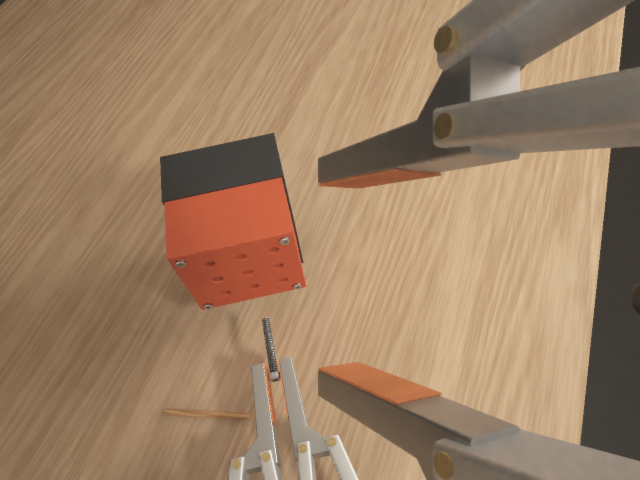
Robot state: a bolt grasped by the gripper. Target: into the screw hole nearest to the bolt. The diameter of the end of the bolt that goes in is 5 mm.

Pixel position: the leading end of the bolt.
(265, 318)
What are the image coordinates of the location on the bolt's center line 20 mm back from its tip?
(270, 350)
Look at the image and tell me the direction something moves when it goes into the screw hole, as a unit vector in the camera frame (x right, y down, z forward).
[-0.20, -0.82, 0.54]
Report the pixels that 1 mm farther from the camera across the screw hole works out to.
0.8
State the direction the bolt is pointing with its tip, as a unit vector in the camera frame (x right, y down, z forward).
[-0.20, -0.83, 0.52]
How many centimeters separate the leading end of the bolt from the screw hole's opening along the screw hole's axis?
2.01 cm
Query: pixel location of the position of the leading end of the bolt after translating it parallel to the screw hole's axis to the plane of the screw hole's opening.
(261, 289)
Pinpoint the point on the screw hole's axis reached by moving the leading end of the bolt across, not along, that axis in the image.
(258, 316)
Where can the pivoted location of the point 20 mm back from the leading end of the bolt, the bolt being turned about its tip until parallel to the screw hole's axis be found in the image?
(270, 350)
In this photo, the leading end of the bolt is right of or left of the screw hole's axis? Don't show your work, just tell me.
right
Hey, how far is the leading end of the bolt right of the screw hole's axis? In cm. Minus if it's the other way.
0.37
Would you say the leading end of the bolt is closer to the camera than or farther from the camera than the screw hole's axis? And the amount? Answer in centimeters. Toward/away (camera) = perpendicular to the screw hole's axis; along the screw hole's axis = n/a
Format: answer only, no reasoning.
0.45 cm farther
